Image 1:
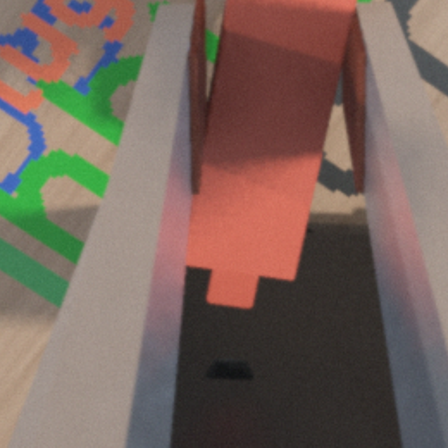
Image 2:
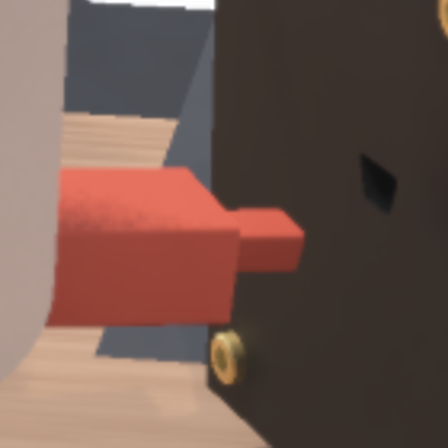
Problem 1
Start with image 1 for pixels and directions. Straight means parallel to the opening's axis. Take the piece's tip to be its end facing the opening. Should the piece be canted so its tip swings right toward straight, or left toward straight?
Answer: Right
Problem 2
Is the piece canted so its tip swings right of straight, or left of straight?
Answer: Left
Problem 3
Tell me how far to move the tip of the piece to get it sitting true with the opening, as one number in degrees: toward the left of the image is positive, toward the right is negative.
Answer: -8°
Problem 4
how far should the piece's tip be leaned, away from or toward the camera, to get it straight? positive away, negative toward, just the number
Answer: -7°
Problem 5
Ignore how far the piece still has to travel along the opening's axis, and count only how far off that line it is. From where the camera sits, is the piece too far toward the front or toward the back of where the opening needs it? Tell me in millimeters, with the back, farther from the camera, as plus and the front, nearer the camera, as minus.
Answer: +3.0 mm
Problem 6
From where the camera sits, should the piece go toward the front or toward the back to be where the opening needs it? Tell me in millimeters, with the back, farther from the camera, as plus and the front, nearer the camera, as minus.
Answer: -3.0 mm
